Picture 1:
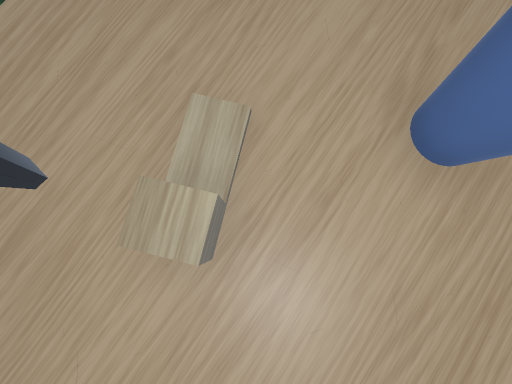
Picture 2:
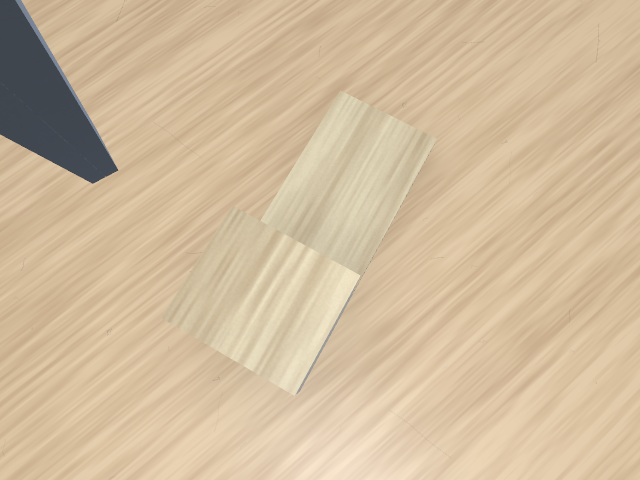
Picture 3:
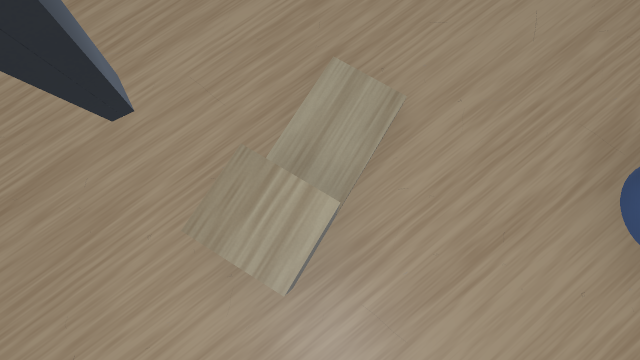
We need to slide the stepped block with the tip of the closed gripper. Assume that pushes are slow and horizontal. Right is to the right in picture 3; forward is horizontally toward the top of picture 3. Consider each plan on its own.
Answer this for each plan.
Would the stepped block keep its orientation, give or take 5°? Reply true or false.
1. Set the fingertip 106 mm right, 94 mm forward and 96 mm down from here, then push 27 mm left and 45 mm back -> true
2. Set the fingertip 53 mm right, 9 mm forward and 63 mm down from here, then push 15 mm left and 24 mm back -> true
